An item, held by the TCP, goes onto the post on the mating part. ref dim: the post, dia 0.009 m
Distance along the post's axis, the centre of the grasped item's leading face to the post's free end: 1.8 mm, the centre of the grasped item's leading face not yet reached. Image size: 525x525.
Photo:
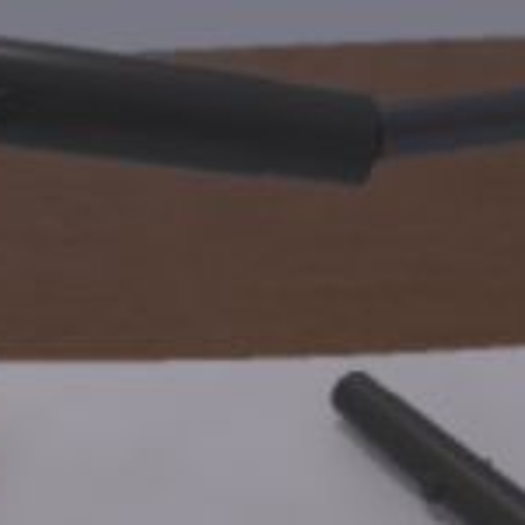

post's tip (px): (373, 131)
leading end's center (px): (363, 140)
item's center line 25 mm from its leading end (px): (199, 118)
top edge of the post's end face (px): (370, 102)
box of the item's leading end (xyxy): [348, 92, 380, 188]
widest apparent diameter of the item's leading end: 97 px
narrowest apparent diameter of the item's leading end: 30 px
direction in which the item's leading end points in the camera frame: [0.96, 0.13, 0.26]
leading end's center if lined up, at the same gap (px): (362, 133)
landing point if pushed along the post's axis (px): (375, 139)
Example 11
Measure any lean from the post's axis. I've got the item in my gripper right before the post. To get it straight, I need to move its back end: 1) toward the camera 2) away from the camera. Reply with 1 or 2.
2
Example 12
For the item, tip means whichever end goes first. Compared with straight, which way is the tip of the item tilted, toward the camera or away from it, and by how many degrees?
Away from the camera, 3°
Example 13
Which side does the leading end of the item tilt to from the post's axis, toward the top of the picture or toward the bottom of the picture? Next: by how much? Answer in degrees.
13 degrees down
